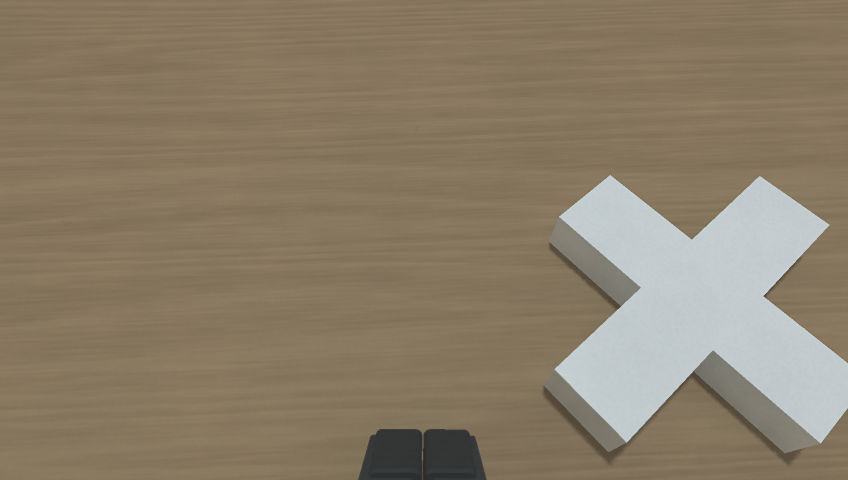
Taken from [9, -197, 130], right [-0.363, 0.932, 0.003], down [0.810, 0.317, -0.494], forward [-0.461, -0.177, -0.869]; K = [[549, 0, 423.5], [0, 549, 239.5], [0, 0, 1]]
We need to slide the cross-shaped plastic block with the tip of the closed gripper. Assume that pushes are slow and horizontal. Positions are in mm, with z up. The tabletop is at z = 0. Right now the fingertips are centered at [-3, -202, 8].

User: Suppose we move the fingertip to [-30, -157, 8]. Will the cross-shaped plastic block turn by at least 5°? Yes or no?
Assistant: Yes

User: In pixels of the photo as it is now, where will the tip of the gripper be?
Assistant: [663, 434]

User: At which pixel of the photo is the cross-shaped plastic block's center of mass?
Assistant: [690, 302]
